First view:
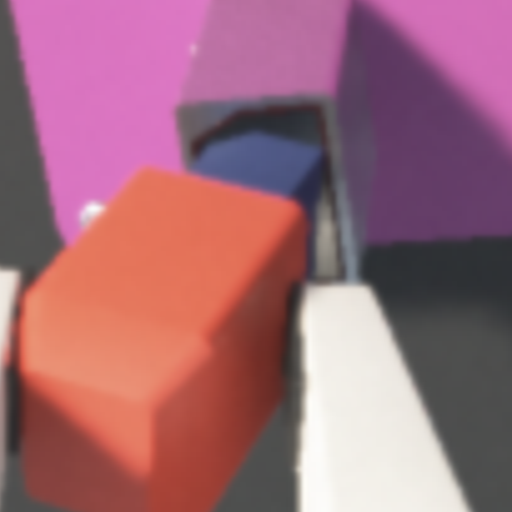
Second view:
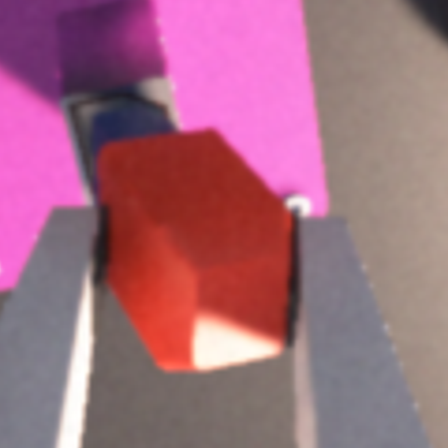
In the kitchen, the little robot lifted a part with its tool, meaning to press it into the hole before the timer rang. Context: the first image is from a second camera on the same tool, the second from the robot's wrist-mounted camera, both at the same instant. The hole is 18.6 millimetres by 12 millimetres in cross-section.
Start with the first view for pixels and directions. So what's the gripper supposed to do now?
Tilt the part's rear end 15° right and 6° closer to the camera, pivoting on its tip. Turn it 11° counterclockwise, as seen from its rear end. Then push it straight in.
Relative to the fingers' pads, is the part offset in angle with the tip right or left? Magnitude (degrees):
right, 23°
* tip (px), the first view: [263, 214]
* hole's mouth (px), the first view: [267, 199]
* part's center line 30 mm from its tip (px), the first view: [132, 389]
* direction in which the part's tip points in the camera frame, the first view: [0.41, -0.50, 0.76]
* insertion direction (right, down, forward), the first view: [0.15, -0.49, 0.86]
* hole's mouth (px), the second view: [129, 155]
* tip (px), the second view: [131, 166]
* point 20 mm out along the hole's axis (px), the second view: [139, 234]
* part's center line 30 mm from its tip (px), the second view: [212, 273]
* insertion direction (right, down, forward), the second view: [-0.08, -0.57, 0.82]
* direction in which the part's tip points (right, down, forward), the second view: [-0.34, -0.49, 0.80]
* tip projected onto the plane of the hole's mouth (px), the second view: [130, 155]
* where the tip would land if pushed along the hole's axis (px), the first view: [266, 199]
